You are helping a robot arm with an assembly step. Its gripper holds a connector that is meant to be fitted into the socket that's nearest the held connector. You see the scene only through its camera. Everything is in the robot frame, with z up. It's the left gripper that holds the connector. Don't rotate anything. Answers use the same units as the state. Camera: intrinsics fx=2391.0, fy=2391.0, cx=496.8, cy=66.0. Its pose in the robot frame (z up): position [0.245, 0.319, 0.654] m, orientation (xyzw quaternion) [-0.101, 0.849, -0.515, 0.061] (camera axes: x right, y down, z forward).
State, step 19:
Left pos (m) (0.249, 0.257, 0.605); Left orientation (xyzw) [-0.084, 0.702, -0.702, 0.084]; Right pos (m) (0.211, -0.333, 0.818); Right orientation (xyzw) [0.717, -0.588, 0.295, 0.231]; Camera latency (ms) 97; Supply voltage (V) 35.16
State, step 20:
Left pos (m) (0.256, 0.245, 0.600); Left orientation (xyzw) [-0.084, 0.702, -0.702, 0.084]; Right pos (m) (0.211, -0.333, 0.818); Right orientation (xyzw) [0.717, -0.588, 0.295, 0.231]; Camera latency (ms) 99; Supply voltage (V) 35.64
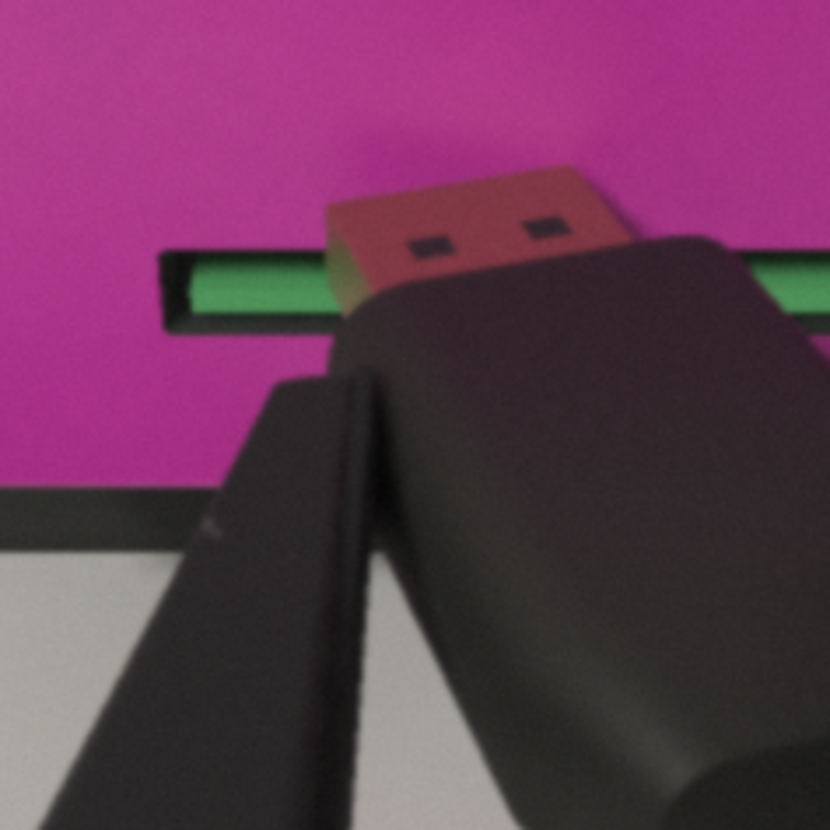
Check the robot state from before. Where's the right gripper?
(0.211, -0.333, 0.818)
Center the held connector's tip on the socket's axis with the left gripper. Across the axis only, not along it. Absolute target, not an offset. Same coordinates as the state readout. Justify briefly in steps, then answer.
Now at (0.256, 0.245, 0.600)
Move by (0.008, 0.002, -0.005)
x: 0.256 + 0.008 = 0.264
y: 0.245 + 0.002 = 0.247
z: 0.600 - 0.005 = 0.595
Final answer: (0.264, 0.247, 0.595)
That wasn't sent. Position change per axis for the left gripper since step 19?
(0.007, -0.012, -0.005)
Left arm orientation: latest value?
[-0.084, 0.702, -0.702, 0.084]
